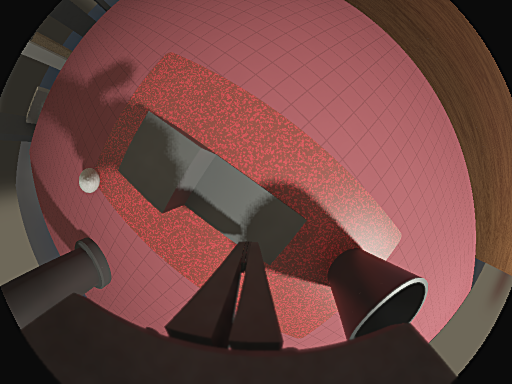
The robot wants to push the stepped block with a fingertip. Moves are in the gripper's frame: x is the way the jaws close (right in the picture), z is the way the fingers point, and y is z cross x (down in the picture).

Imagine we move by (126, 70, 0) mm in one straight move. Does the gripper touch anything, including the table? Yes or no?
Yes

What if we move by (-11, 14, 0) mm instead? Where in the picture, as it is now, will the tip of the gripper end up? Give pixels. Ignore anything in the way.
(236, 259)

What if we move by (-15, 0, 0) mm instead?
(231, 245)

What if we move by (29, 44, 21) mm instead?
(277, 275)

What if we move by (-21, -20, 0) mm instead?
(222, 222)
